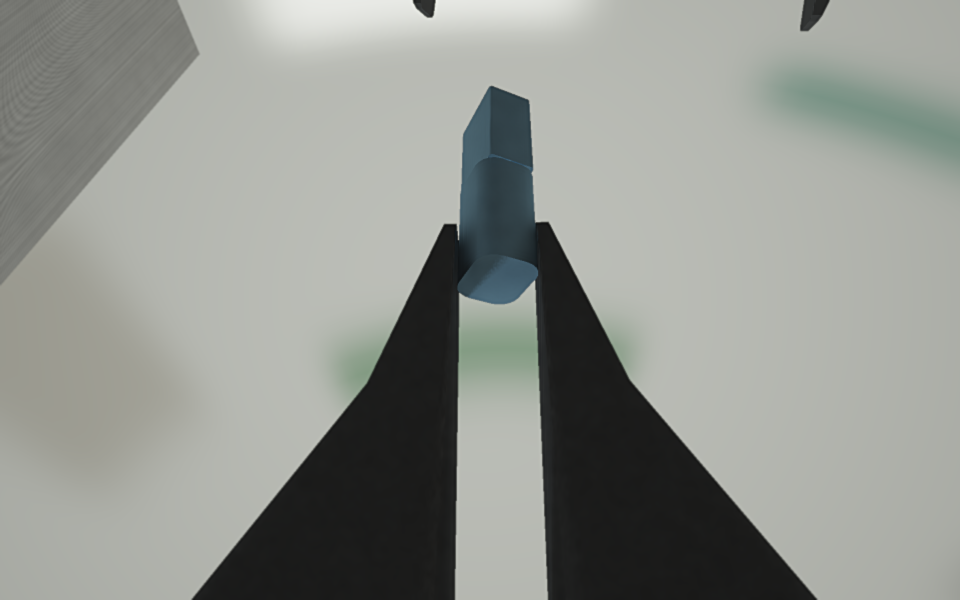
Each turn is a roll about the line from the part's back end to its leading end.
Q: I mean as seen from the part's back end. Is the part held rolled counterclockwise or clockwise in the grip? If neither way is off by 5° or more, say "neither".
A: clockwise
